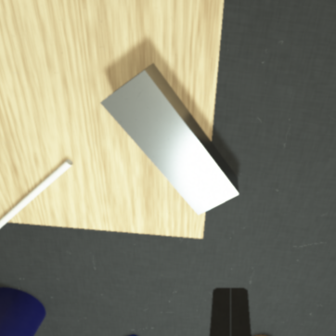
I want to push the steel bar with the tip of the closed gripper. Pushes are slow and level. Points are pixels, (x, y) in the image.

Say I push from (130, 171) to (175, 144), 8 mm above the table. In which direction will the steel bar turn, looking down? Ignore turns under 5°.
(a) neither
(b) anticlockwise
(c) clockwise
a
